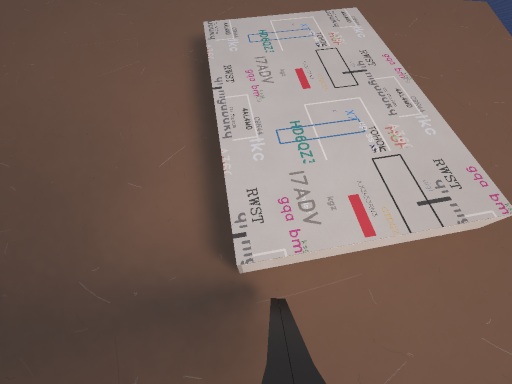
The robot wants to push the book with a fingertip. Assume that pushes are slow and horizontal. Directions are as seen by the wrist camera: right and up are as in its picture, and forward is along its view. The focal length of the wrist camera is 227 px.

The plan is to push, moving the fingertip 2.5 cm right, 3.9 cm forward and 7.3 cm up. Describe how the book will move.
It slides along with almost no turn.

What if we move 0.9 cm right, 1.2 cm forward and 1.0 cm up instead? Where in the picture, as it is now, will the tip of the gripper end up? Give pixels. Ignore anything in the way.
(292, 273)
